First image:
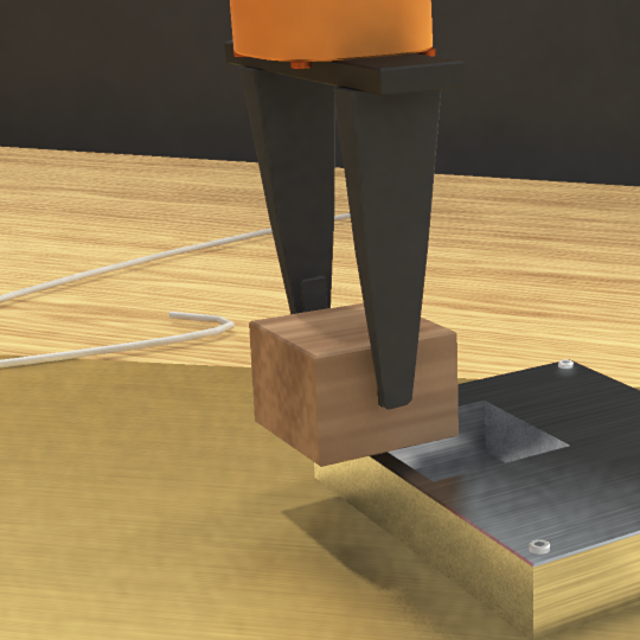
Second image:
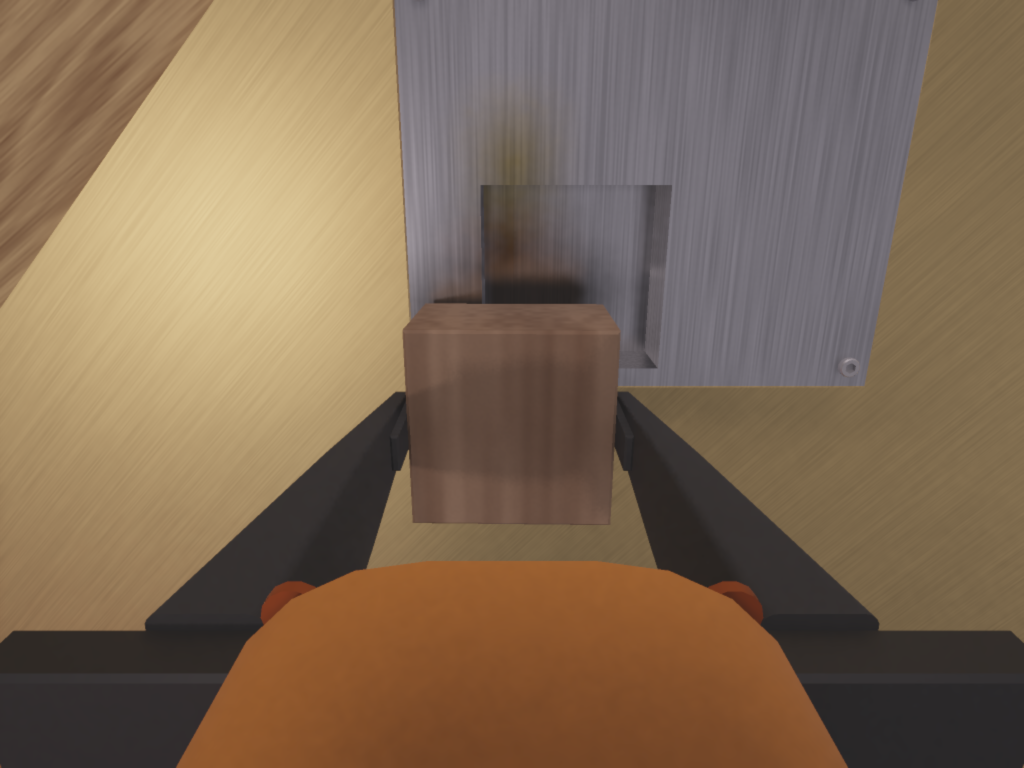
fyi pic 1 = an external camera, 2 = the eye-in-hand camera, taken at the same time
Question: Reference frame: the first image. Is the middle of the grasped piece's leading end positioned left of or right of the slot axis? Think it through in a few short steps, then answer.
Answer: Leading end at [355, 429], slot at [460, 438]
Gap along the axis ≈ 3.5 mm
Pushed straight in, it lands at [355, 441]
Its miss has a component of 105.4 px left
Scale that way ≈ 3.66 px/mm
Offset = 105.4 / 3.66 = 28.8 mm
So: left
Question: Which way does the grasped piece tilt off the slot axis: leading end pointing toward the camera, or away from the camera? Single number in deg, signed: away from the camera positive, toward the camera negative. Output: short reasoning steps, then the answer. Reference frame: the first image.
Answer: Leading end at [355, 429]
20 mm back along its center line: [352, 359]
If it were straight, that would be at [351, 359]
The difference has a component of 0.6 px away from the camera
At about 1.18 px/mm, that's 0.6 / 1.18 = 0.5 mm
Its tail end leans asin(0.5 / 20) = 1° that way, so its leading end points toward the camera
So: -1
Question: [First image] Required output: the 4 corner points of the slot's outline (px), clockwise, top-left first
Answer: [355, 430], [484, 400], [570, 445], [433, 481]
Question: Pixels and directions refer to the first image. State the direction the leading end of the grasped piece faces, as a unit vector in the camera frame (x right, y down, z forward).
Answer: [0.01, 0.96, 0.28]
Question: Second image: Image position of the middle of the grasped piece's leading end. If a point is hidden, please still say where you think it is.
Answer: [513, 387]
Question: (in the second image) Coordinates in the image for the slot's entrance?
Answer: [573, 281]
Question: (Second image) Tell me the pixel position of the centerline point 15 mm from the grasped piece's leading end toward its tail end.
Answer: [512, 408]
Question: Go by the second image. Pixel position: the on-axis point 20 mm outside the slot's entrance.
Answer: [582, 296]
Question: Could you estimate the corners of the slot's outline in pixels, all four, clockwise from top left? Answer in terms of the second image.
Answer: [480, 184], [672, 184], [657, 368], [483, 368]
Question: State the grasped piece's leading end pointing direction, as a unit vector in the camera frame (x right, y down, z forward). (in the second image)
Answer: [0.02, -0.30, 0.95]
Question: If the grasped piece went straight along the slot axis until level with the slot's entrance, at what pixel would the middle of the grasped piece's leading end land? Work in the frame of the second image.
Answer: [513, 383]
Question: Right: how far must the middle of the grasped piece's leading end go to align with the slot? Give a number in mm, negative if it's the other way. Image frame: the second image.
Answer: 13.9
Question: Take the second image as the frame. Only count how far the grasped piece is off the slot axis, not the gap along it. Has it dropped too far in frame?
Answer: Yes
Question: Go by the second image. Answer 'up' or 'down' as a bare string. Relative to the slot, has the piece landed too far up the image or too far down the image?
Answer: down
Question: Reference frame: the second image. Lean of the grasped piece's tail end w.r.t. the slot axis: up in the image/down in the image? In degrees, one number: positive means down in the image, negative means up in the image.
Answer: -1
